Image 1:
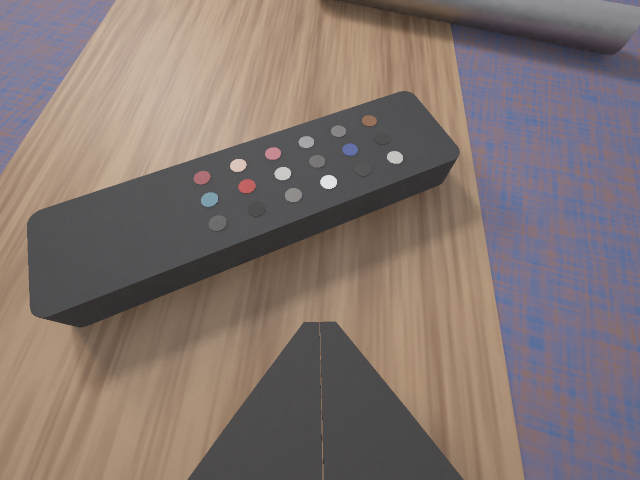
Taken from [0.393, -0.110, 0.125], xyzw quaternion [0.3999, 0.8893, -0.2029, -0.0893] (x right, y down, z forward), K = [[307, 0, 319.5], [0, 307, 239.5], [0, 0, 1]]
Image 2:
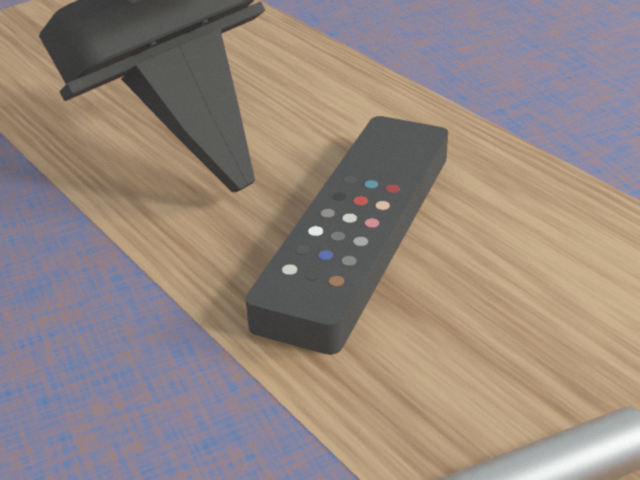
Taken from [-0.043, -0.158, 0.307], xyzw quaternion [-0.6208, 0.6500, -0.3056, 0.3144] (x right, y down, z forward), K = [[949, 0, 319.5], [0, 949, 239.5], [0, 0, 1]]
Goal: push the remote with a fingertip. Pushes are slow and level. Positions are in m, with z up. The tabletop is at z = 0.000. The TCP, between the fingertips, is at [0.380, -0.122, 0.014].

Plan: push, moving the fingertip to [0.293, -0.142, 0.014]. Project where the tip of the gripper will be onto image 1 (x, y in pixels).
[412, 156]

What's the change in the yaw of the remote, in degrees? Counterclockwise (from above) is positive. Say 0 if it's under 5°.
9
